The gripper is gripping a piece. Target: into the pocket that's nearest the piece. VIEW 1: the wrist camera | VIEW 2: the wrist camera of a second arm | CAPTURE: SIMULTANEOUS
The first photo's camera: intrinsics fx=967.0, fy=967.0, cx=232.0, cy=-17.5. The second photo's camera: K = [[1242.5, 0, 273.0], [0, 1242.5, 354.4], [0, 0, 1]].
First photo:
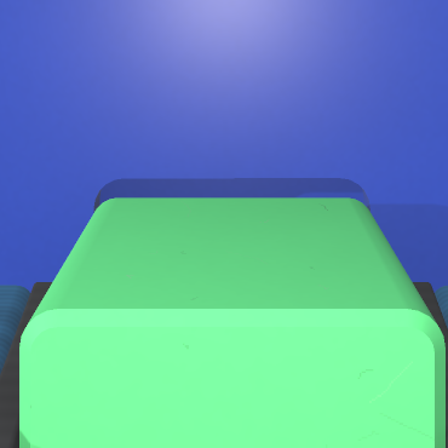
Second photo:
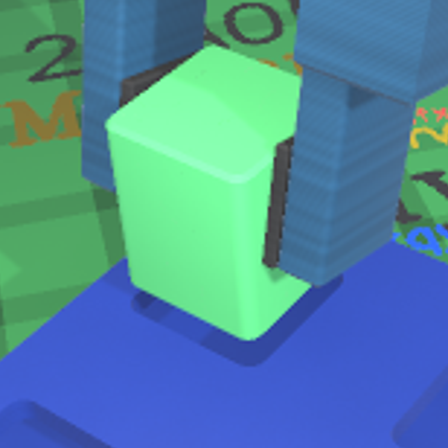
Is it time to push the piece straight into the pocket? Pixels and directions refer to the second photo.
Yes. It's lined up and straight, so guide it straight in.
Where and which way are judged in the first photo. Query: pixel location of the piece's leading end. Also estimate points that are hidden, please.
(232, 335)
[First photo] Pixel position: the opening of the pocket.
(232, 316)
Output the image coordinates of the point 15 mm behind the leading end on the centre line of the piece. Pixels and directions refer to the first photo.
(232, 405)
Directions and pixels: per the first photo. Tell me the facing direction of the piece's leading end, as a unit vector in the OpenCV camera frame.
[0.00, 0.00, 1.00]
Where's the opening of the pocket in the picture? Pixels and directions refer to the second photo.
(237, 290)
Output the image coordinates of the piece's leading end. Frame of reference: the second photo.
(236, 269)
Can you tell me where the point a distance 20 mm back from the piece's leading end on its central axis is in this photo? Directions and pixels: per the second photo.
(229, 172)
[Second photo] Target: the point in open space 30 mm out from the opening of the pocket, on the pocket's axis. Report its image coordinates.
(225, 143)
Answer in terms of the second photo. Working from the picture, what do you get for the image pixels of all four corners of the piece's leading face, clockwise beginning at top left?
(131, 282), (223, 204), (340, 256), (250, 342)
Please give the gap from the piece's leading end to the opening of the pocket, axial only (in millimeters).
4.5
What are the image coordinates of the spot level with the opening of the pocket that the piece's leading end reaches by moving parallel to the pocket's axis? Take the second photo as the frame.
(238, 289)
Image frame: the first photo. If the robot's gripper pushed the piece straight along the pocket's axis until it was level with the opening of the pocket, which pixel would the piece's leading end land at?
(232, 318)
